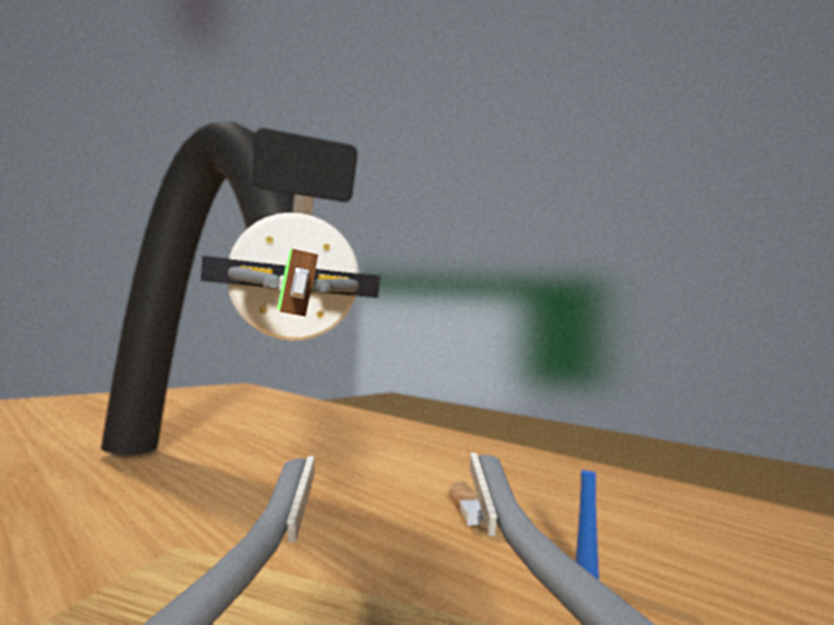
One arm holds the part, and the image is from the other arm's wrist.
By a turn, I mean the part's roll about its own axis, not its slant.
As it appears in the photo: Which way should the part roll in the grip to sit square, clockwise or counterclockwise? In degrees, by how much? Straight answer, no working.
6° counterclockwise
